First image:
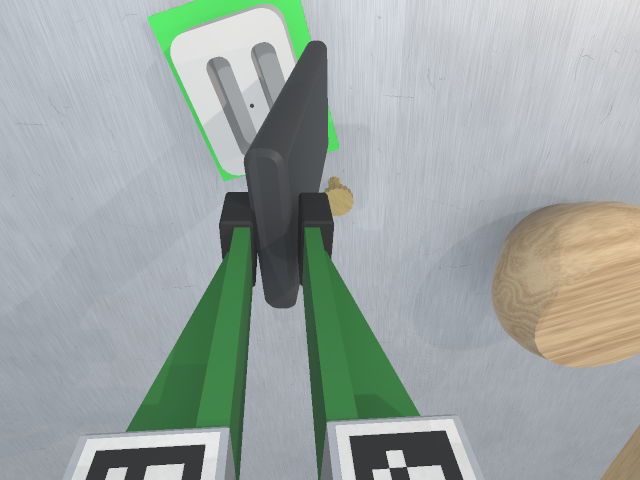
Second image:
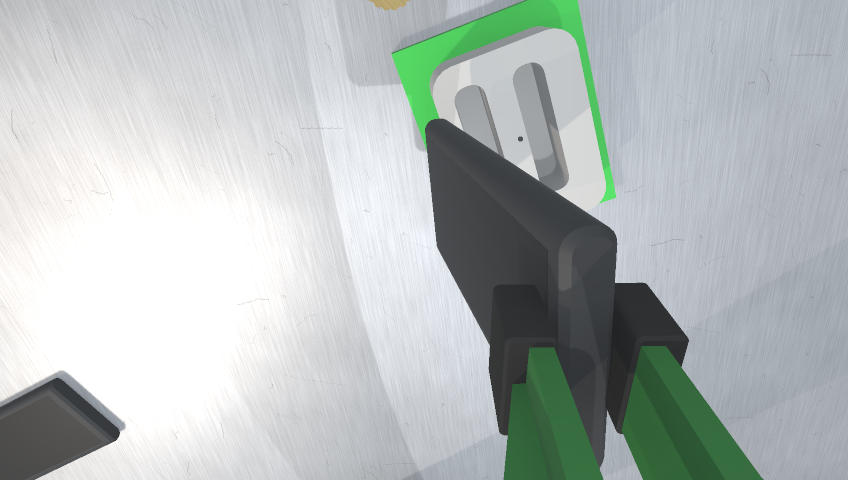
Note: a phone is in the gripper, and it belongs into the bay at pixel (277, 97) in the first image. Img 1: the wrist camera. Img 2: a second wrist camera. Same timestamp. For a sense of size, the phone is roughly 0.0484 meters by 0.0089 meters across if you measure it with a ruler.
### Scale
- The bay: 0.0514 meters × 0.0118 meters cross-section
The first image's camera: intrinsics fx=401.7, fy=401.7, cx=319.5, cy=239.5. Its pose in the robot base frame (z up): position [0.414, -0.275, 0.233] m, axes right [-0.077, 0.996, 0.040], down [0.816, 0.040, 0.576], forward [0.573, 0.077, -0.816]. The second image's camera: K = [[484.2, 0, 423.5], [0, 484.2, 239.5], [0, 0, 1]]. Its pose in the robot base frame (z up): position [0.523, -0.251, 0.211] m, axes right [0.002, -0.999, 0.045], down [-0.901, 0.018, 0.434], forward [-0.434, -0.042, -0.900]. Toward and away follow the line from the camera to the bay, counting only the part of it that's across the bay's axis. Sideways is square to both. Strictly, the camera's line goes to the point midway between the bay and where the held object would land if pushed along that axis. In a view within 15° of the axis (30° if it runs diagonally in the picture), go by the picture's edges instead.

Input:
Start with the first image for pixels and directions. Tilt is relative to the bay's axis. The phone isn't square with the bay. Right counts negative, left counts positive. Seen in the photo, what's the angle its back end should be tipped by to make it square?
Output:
-8.1°
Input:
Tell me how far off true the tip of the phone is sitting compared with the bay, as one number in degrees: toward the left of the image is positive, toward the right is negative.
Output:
-8.1°
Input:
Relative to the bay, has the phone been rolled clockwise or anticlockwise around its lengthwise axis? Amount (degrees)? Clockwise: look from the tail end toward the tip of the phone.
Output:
clockwise, 14.3°
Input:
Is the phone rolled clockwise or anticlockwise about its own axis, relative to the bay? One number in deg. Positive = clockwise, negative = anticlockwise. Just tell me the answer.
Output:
14.3
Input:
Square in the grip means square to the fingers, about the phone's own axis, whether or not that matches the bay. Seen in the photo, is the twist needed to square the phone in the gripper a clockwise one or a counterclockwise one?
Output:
It's a clockwise twist.
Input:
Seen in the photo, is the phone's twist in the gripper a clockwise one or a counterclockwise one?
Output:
It's a counterclockwise twist.
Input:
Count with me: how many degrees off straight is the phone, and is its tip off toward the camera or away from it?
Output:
3.2 degrees, toward the camera.
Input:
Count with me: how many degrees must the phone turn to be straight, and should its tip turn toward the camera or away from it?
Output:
3.2 degrees, away from the camera.
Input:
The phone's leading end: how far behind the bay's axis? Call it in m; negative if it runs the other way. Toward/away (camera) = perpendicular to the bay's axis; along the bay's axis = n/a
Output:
-0.006
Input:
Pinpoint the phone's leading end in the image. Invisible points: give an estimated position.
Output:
(318, 99)
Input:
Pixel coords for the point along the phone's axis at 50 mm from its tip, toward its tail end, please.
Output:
(302, 148)
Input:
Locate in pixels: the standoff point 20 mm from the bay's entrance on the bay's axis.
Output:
(275, 110)
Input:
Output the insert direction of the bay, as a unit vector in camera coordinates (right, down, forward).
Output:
[-0.04, -0.58, 0.82]
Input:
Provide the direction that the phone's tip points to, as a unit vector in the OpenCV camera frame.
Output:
[0.10, -0.61, 0.78]
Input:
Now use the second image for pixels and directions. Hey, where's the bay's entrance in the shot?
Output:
(486, 151)
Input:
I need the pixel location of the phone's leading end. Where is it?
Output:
(442, 188)
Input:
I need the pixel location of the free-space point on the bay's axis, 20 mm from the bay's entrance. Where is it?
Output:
(495, 166)
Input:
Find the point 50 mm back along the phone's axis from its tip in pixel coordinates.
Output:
(485, 242)
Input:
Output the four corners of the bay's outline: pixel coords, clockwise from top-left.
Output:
(450, 92), (481, 80), (518, 203), (490, 213)
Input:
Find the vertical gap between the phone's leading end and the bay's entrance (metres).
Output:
0.023 m
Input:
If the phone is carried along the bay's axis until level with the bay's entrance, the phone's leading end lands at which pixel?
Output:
(438, 168)
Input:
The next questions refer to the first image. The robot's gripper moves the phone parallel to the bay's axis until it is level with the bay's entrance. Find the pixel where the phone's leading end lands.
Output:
(316, 86)
